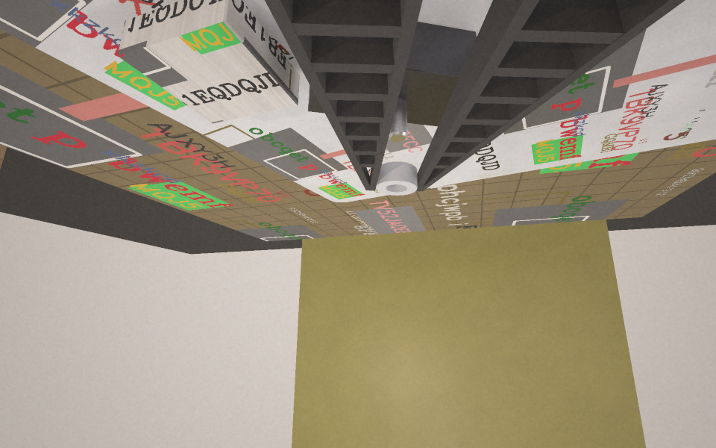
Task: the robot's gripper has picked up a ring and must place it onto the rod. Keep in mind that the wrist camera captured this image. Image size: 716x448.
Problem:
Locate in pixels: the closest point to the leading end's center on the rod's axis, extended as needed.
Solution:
(398, 169)
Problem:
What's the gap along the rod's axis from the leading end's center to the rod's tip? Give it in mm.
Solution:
15.2 mm
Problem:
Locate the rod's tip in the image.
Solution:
(397, 138)
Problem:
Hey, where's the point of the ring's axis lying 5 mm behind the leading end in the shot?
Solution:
(396, 180)
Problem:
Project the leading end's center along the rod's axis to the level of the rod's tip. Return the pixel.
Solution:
(396, 138)
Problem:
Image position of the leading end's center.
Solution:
(396, 169)
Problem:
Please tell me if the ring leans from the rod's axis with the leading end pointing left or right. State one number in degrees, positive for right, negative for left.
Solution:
2.7
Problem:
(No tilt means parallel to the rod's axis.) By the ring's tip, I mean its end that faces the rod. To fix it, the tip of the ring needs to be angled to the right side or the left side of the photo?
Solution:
It needs to be angled to the left side.
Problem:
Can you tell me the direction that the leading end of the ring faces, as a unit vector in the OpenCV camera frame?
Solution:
[0.06, -0.97, 0.25]
